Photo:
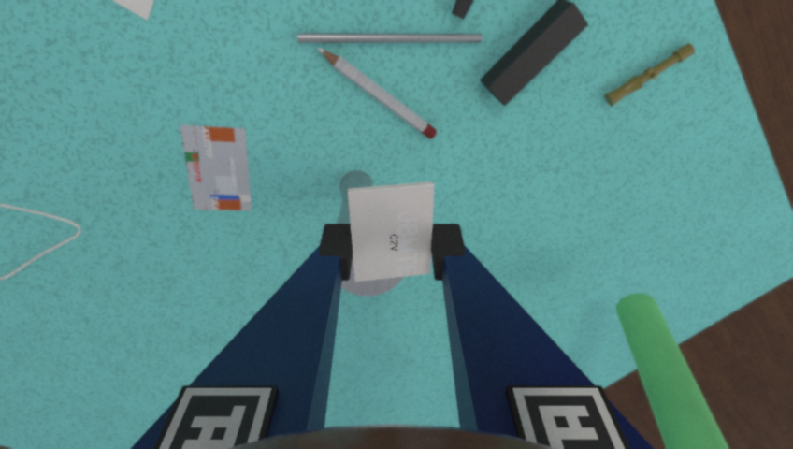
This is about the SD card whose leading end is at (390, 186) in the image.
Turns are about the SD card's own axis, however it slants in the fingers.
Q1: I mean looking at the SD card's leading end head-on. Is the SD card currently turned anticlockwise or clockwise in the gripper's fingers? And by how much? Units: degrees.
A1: Anticlockwise, 9°
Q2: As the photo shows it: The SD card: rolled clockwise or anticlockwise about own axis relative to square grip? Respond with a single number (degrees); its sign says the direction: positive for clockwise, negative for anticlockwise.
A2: -9
